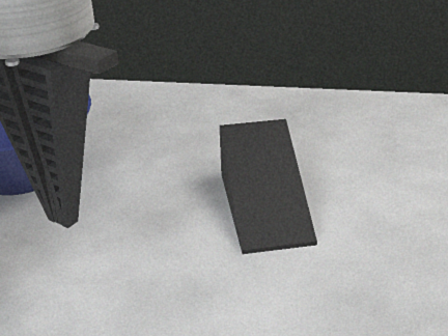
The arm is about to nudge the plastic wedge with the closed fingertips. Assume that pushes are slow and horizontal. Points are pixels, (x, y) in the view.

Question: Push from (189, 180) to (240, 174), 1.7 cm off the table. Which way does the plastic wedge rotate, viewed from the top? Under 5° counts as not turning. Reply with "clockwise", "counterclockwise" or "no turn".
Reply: no turn

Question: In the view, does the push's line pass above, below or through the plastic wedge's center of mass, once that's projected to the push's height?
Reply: Through it
